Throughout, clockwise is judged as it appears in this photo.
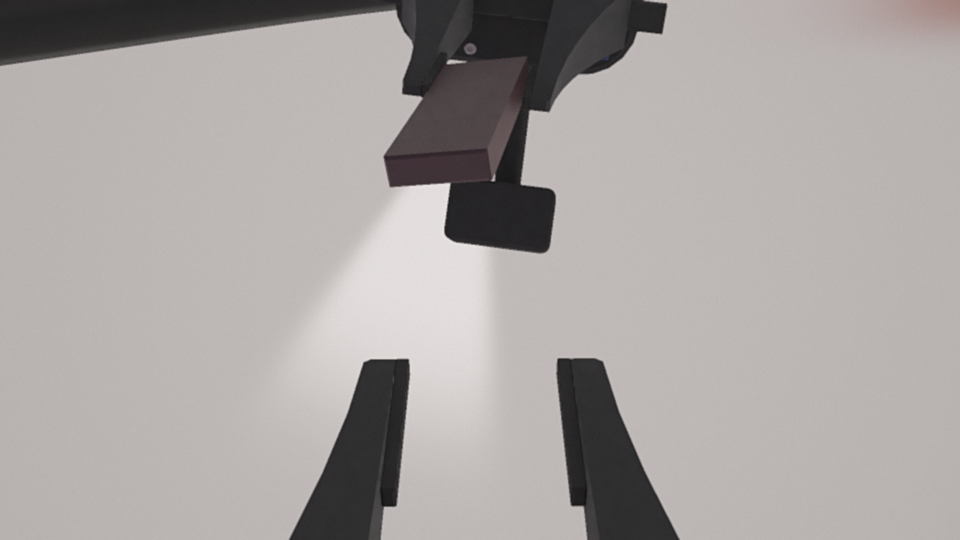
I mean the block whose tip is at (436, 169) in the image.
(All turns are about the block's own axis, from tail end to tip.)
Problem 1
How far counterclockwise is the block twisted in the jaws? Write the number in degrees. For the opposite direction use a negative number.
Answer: 13
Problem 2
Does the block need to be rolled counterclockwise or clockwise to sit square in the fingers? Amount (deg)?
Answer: 13° clockwise
